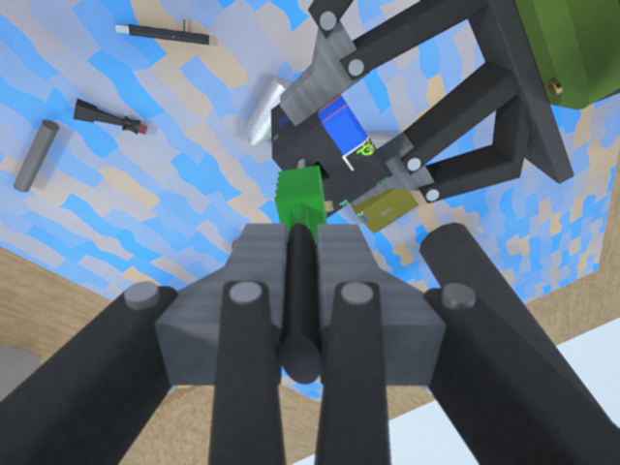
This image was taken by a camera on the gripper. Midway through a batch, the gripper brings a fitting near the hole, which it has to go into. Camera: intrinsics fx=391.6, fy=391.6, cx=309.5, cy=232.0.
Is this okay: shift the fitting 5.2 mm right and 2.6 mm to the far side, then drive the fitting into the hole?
No. Tilt the fitting's rear end 4° right, pivoting on its tip. Turn it 26° counterclockwise, as seen from its rear end. Then make that move, and slide it straight in.
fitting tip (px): (302, 168)
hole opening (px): (320, 171)
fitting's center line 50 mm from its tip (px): (301, 263)
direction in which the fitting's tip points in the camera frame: [-0.01, -0.53, 0.85]
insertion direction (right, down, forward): [-0.09, -0.53, 0.84]
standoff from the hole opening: 0.3 mm
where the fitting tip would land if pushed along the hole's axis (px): (302, 167)
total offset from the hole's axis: 5.8 mm
